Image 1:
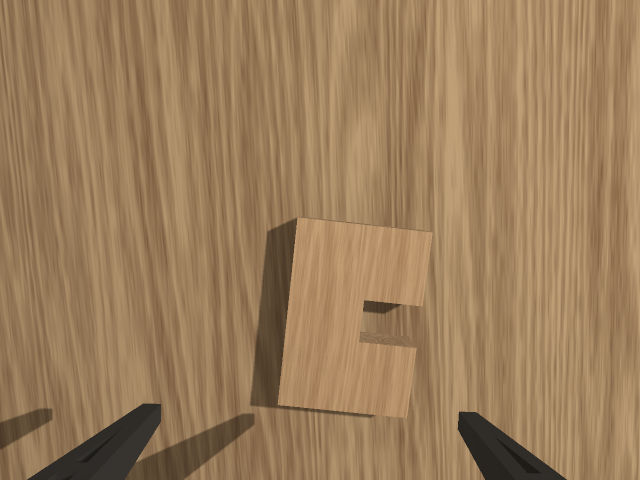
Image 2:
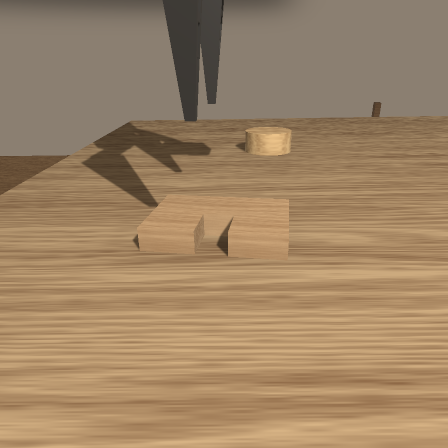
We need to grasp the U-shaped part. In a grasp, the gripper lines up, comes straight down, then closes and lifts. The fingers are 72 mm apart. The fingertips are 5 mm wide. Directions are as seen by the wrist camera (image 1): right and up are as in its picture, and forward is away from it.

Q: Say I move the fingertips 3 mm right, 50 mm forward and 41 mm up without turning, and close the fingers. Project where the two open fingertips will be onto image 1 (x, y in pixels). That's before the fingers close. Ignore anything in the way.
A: [226, 240] and [417, 246]

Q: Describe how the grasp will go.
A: A finger hits the U-shaped part on the way in.

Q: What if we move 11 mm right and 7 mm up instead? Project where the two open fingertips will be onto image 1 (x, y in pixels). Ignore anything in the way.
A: [208, 384] and [504, 392]
